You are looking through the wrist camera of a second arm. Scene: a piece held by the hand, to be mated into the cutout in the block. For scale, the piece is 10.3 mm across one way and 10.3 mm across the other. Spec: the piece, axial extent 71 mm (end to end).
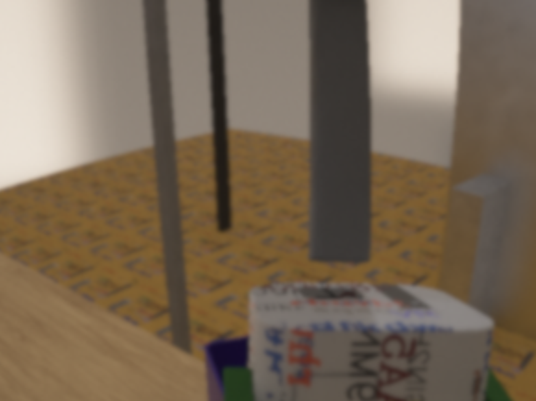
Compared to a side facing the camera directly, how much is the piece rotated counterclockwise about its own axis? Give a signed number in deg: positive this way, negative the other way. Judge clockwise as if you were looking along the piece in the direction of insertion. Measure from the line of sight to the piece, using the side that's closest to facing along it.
10
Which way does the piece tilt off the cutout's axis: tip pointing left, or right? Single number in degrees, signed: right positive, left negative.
1
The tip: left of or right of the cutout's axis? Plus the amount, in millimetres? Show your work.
Tip at x=338, y=261, cutout at x=330, y=293
Gap along the axis ≈ 5.4 mm
Pushed straight in, it lands at x=337, y=291
Its miss has a component of 6.6 px right
Scale that way ≈ 5.48 px/mm
Offset = 6.6 / 5.48 = 1.2 mm
=> right, 1.2 mm
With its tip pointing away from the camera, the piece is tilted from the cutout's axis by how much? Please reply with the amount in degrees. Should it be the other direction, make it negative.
-10
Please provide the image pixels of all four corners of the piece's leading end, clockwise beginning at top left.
x=309, y=261, x=316, y=260, x=369, y=262, x=358, y=263
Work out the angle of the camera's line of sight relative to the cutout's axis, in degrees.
79°
